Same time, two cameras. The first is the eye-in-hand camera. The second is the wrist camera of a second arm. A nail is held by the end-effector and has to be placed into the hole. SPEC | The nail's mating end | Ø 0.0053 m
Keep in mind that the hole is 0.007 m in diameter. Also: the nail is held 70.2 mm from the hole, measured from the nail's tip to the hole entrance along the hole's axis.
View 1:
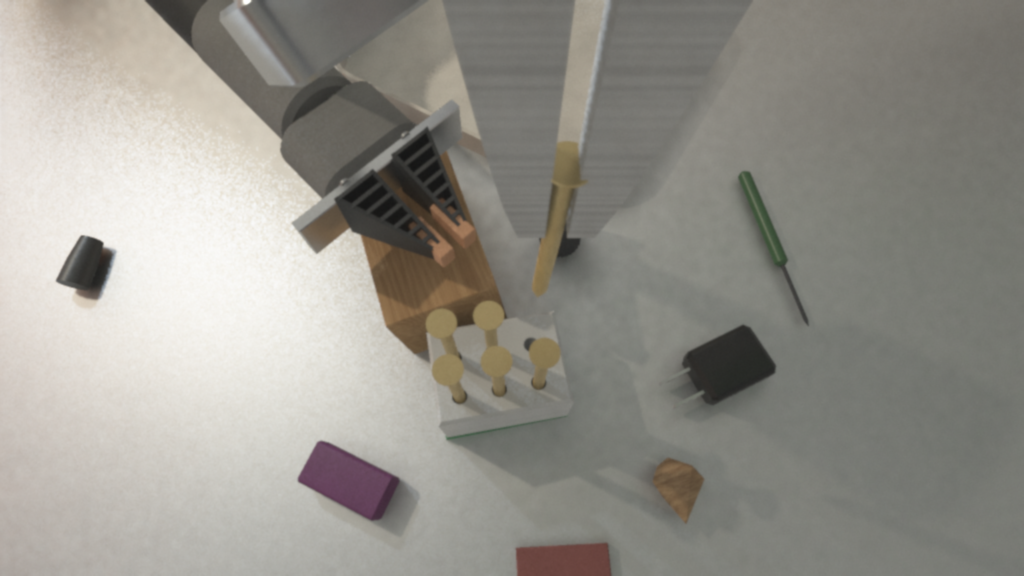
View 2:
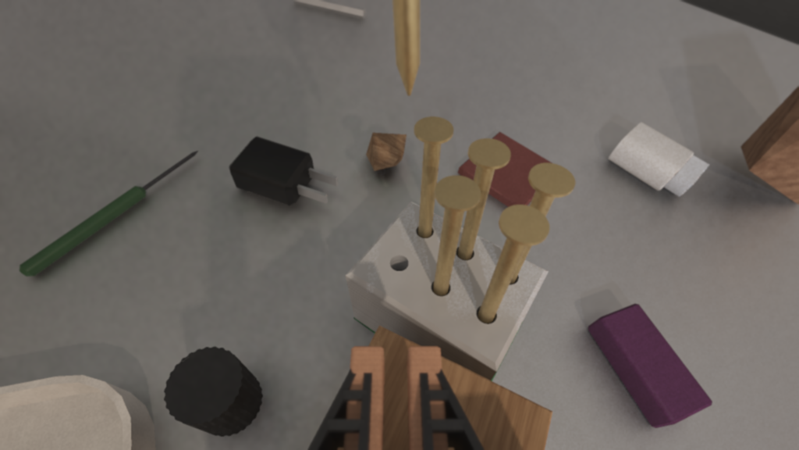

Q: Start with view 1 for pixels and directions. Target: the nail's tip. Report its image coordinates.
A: (537, 296)
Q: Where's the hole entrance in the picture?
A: (531, 344)
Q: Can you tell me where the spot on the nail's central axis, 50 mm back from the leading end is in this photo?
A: (554, 224)
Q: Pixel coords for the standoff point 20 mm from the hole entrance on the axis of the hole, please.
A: (532, 331)
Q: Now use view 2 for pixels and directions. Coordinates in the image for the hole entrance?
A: (399, 263)
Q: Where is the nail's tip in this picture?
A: (409, 94)
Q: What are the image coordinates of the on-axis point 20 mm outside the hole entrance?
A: (399, 231)
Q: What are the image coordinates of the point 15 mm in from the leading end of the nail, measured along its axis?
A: (407, 29)
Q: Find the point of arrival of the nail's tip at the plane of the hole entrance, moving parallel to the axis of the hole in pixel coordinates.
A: (405, 258)
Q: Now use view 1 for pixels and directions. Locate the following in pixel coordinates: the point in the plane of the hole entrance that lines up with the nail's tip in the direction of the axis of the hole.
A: (531, 351)
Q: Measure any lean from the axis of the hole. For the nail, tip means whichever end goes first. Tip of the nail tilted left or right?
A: Left
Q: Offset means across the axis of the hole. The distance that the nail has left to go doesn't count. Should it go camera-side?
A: No.
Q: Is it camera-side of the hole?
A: Yes.
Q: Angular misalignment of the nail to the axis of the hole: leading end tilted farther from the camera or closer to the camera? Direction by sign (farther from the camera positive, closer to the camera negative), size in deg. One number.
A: -1
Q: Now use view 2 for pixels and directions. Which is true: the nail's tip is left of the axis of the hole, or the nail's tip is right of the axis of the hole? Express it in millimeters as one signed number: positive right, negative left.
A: 2.3
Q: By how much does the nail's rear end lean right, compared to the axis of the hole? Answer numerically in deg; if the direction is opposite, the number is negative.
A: -3
